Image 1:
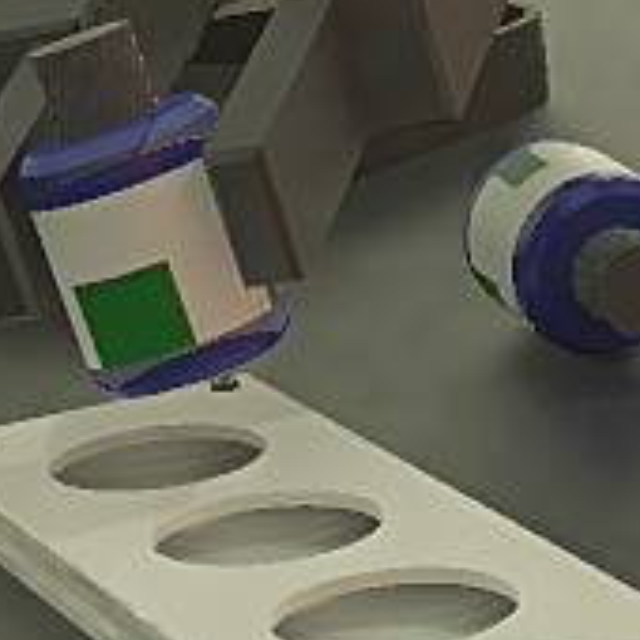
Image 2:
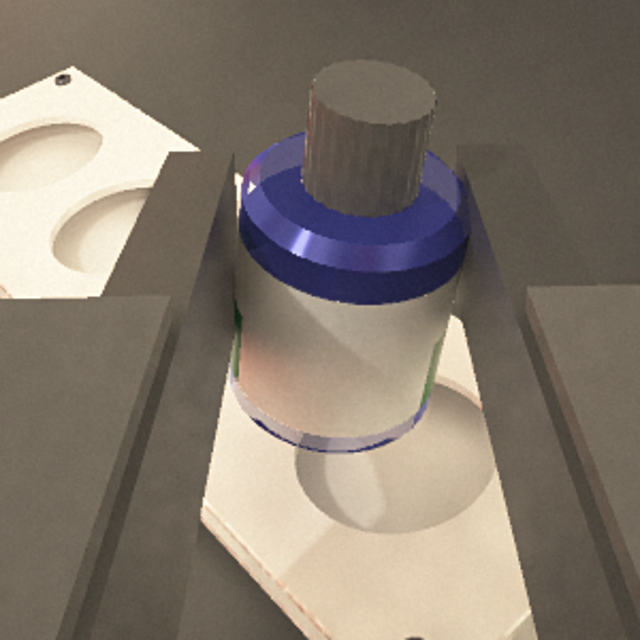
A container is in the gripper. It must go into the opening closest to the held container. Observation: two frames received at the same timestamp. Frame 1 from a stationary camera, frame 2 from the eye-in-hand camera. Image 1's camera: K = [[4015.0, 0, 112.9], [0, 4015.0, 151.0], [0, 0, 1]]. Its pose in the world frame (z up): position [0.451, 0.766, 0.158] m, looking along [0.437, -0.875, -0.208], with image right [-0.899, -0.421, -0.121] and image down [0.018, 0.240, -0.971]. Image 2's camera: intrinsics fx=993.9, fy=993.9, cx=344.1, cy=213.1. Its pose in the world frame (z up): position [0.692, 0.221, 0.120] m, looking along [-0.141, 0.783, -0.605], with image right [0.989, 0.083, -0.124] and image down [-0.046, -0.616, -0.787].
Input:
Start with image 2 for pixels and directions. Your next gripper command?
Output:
Tilt the container's tail end 13.7° left, pivoting on its bottom. Shift the container 7.5 mm right and 1.8 mm to the near side. Then slide it straight in.
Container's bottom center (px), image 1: (198, 364)
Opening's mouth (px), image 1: (157, 456)
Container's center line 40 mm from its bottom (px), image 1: (93, 77)
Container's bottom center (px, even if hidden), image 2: (329, 382)
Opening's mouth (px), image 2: (395, 445)
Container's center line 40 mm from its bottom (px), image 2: (368, 133)
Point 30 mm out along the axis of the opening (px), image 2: (372, 287)
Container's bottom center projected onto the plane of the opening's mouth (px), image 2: (341, 444)
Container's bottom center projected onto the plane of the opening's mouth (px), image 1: (209, 458)
